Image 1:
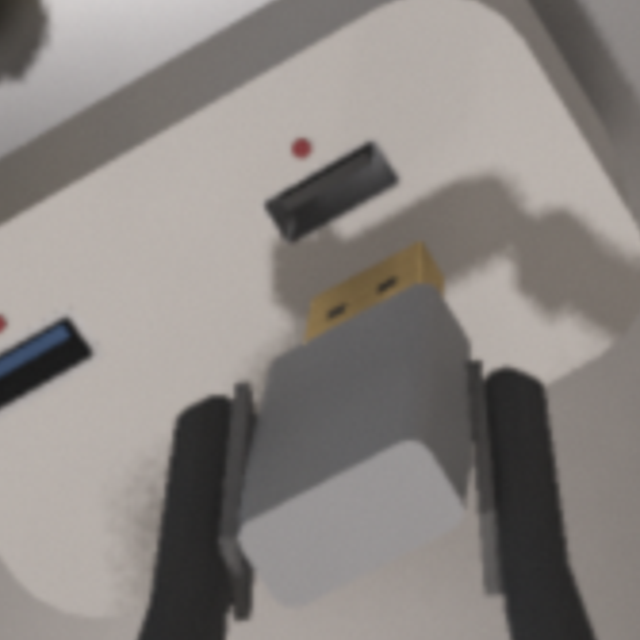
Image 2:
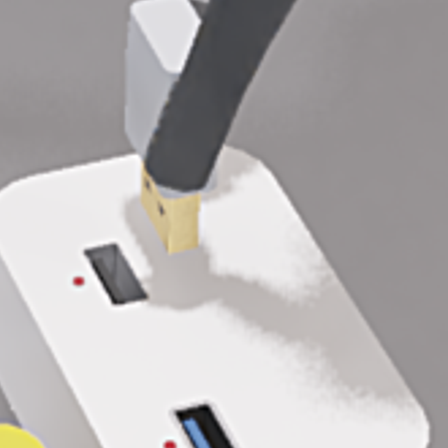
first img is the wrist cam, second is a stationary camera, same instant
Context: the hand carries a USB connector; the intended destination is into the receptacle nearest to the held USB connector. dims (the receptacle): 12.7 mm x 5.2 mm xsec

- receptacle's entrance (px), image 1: [330, 192]
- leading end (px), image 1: [378, 287]
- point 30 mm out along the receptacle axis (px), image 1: [313, 362]
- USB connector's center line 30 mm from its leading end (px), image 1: [355, 486]
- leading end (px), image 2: [168, 224]
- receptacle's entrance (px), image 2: [115, 274]
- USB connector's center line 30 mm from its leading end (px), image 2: [174, 58]
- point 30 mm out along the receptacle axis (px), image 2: [122, 106]
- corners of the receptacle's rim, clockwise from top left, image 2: [81, 250], [116, 242], [149, 299], [113, 307]
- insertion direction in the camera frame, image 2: [0.04, 0.77, 0.64]
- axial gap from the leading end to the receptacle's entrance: 7 mm
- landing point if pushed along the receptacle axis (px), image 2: [166, 259]
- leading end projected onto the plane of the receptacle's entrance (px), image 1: [379, 253]
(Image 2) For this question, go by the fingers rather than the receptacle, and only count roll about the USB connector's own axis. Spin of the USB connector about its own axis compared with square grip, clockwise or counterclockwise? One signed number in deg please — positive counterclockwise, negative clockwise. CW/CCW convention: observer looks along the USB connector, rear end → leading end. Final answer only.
25
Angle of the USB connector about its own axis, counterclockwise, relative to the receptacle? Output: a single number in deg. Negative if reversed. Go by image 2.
-1
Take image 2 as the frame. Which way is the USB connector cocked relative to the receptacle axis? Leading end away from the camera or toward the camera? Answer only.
away
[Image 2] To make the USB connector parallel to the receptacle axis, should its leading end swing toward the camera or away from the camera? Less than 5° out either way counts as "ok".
ok
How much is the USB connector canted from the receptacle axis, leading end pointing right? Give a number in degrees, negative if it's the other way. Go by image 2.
1
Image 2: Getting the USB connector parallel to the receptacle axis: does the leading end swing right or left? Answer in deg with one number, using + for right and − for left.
-1
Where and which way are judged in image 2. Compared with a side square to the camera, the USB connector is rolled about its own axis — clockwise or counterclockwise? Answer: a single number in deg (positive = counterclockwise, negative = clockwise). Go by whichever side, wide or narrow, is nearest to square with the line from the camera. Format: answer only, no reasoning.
22
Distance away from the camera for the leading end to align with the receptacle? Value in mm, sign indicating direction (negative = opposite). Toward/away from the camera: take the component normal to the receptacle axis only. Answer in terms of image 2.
-4
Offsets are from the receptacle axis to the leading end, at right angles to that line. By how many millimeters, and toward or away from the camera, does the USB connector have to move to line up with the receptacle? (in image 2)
4 mm toward the camera.
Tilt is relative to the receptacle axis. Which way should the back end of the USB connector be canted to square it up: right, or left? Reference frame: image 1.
It should be canted right.
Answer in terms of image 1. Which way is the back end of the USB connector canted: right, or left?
It's canted left.
